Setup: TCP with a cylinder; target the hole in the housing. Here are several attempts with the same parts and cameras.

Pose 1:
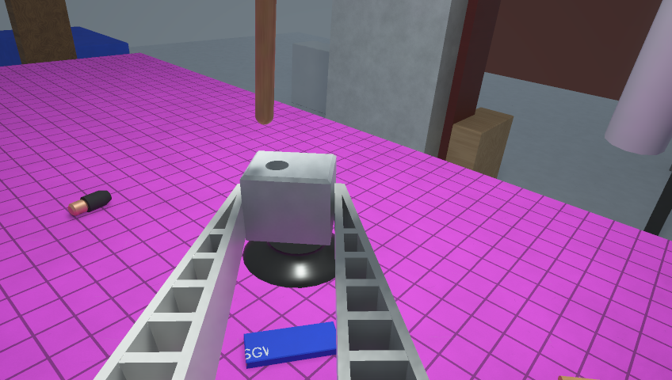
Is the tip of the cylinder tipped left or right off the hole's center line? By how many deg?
left, 4 degrees

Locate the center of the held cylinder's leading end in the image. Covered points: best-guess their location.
x=264, y=124

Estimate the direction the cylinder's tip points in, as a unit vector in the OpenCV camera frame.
[-0.09, 0.88, 0.47]

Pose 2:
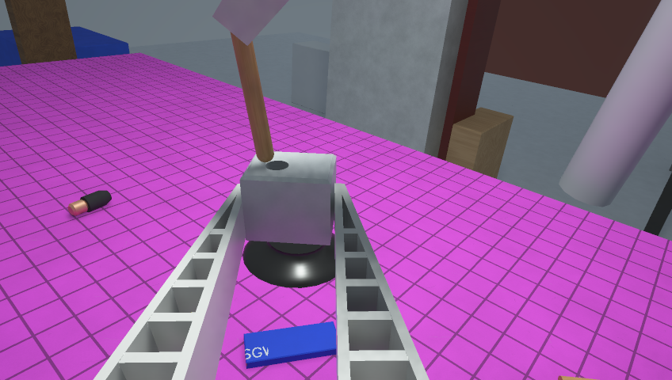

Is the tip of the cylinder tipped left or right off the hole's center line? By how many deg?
right, 7 degrees

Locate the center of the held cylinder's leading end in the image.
x=266, y=161

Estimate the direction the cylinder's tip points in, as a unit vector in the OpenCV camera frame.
[0.12, 0.90, 0.43]

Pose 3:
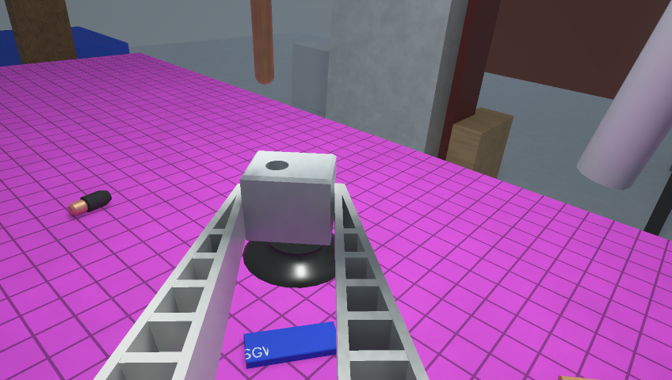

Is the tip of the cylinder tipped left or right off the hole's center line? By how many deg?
left, 1 degree

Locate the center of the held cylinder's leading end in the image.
x=265, y=84

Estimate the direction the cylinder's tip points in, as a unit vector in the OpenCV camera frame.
[-0.03, 0.87, 0.48]

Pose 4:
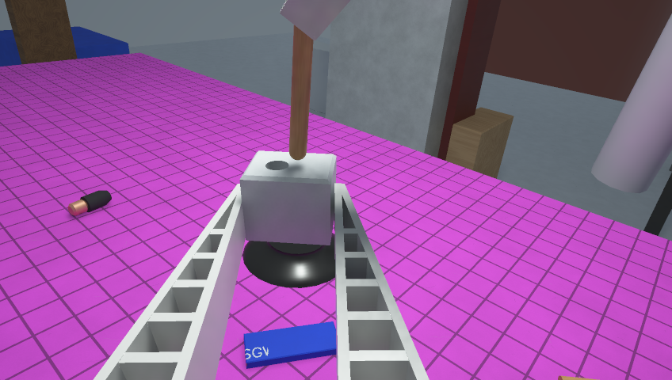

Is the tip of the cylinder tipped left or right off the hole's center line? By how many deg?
left, 4 degrees

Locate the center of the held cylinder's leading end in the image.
x=297, y=159

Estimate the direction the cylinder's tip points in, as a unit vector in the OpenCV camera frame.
[-0.09, 0.87, 0.48]

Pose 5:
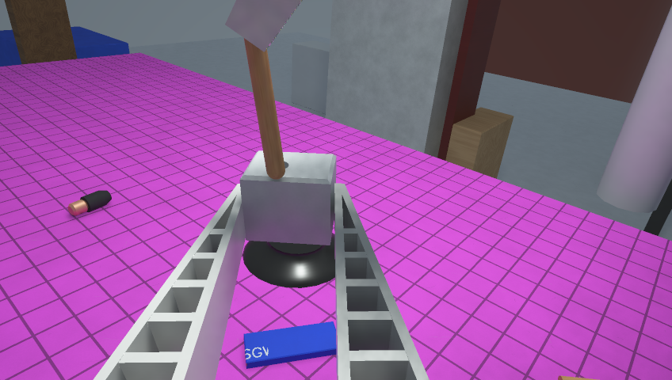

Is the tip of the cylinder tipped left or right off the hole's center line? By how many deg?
right, 6 degrees

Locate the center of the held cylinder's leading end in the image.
x=277, y=178

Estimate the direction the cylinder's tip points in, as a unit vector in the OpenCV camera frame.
[0.10, 0.92, 0.38]

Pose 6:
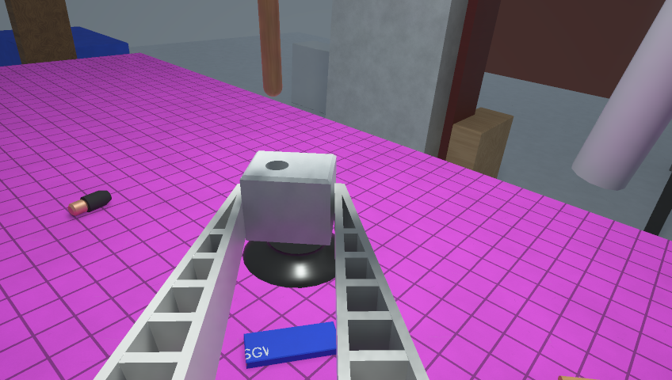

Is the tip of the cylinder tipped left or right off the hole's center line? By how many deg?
0 degrees

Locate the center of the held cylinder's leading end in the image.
x=273, y=96

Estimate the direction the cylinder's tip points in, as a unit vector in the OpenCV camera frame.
[-0.01, 0.88, 0.47]

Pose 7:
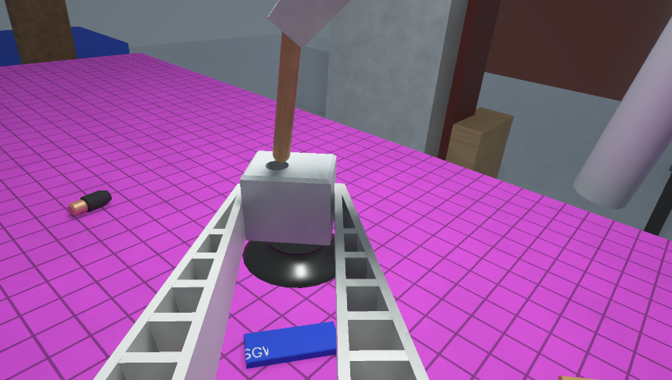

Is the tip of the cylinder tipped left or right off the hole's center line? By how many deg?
left, 7 degrees

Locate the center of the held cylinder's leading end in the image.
x=280, y=161

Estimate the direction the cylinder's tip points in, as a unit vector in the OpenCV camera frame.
[-0.15, 0.84, 0.53]
